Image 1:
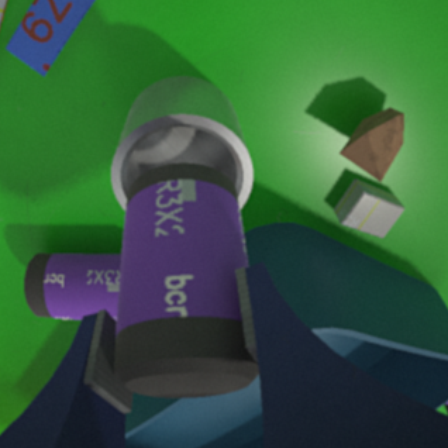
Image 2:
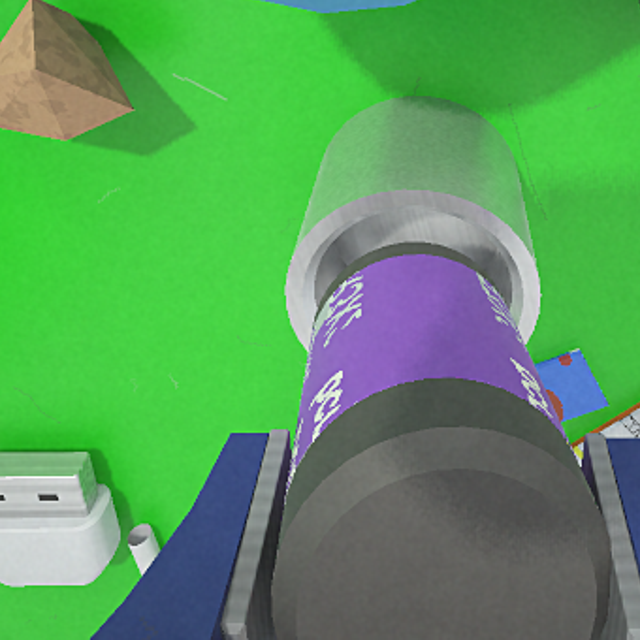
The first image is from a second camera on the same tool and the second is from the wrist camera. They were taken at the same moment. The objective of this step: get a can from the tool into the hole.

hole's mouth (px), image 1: x=181, y=180
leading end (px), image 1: x=182, y=195
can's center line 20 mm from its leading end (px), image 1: x=184, y=266
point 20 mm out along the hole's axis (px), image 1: x=181, y=228
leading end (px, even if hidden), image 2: x=411, y=331
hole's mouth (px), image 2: x=412, y=300
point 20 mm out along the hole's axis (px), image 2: x=407, y=410
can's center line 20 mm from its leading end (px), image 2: x=422, y=413
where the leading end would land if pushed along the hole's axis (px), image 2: x=412, y=299
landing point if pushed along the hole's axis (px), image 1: x=182, y=180
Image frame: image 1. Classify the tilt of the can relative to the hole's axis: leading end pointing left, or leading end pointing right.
left
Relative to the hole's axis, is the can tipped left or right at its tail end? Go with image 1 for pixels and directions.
right
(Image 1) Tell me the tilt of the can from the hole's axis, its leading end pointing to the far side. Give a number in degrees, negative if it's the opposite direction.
-16
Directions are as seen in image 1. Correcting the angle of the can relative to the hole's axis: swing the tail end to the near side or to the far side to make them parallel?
near side
